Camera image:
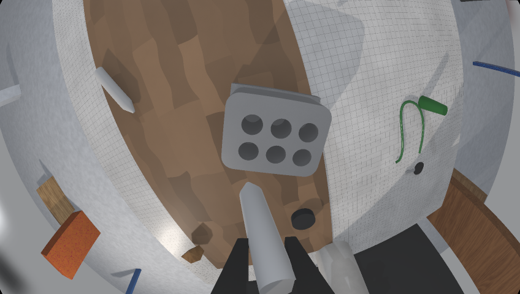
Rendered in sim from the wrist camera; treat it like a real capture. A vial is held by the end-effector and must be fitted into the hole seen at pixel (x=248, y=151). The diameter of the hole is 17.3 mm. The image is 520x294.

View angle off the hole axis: 26°
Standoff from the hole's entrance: 33.4 mm
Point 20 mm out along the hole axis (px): [247, 162]

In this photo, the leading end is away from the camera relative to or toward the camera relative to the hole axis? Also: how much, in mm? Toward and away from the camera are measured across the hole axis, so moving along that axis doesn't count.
9.9 mm away
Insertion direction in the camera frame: [-0.02, -0.41, 0.91]
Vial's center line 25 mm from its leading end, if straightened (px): [247, 208]

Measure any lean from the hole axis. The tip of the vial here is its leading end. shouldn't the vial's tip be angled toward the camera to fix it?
yes
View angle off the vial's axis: 31°

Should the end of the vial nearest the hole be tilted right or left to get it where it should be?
right
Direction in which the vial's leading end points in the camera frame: [-0.19, -0.32, 0.93]
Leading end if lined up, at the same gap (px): [246, 172]
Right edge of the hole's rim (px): [258, 152]
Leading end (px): [248, 184]
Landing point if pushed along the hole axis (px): [249, 161]
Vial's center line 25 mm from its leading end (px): [254, 204]
